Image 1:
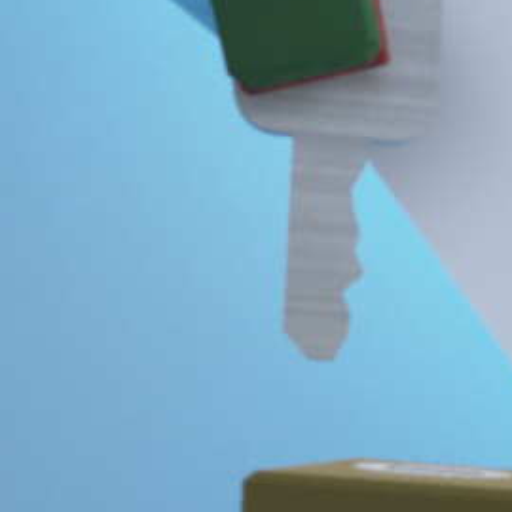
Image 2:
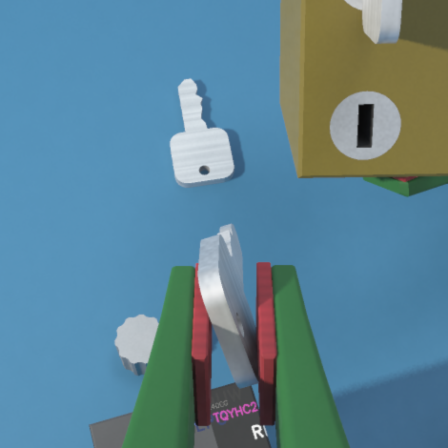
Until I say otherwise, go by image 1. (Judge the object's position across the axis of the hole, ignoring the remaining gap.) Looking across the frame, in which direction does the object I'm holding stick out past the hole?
To the left.
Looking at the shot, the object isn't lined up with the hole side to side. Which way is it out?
Left
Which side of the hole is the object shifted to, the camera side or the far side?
The far side, 31.7 mm.
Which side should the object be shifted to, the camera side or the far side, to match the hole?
The camera side, 31.7 mm.
